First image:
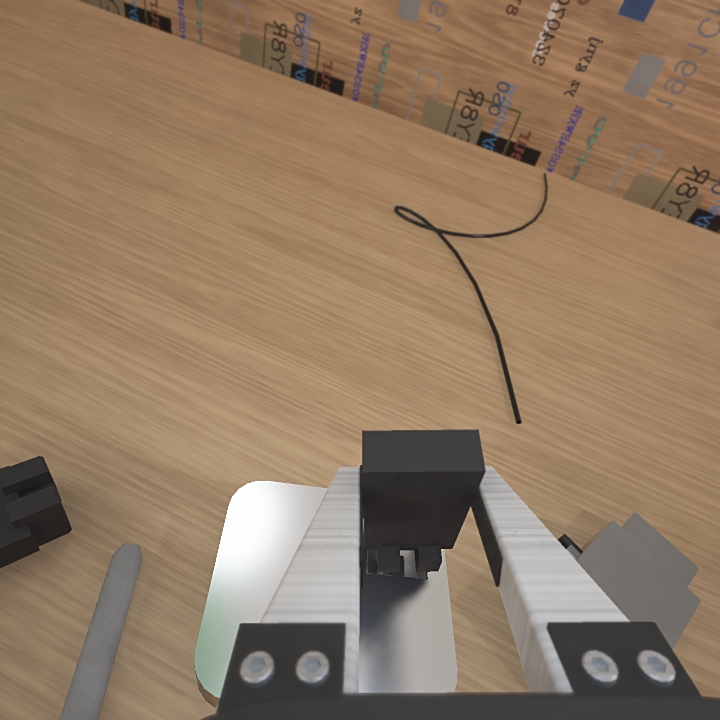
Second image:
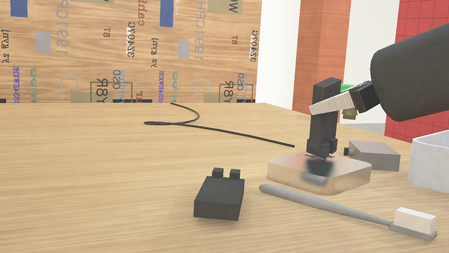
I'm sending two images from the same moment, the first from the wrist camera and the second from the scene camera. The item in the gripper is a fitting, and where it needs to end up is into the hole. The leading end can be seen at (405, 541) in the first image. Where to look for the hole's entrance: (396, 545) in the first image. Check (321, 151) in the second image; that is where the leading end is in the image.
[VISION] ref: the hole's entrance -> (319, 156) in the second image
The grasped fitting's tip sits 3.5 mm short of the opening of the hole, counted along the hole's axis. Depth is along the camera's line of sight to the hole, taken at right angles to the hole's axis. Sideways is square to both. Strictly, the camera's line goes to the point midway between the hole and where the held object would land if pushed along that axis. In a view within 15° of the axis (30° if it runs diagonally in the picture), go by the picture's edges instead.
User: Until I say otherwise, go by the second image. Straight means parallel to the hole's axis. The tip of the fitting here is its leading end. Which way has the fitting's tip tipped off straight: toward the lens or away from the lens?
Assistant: Away from the lens, by 15°.

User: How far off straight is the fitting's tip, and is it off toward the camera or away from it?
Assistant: 15°, away from the camera

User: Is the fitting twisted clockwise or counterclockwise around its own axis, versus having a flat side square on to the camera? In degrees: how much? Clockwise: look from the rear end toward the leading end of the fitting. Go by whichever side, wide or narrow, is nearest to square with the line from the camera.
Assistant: 30° clockwise

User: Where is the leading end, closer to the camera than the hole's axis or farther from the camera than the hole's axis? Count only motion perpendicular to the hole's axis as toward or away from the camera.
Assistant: farther

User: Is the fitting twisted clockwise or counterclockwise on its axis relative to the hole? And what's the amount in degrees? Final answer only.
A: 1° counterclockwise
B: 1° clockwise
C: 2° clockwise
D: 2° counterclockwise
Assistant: D

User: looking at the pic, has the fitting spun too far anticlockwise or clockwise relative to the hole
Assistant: anticlockwise

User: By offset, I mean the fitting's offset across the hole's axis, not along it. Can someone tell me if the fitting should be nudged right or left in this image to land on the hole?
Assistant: It should be nudged left.

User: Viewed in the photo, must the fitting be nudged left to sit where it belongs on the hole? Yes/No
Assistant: Yes
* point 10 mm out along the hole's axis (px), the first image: (404, 532)
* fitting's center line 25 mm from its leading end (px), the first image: (410, 514)
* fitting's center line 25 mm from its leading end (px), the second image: (323, 125)
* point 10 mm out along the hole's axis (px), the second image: (320, 145)
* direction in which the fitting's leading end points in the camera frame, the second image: [0.00, 0.91, 0.41]
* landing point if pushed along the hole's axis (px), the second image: (320, 155)
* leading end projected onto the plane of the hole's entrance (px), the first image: (403, 546)

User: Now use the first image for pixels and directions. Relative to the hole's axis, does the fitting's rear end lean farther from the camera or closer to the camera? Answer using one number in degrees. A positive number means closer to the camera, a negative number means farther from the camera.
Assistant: 13

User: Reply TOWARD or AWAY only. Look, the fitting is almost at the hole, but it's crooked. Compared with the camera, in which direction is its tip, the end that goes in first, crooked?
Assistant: AWAY
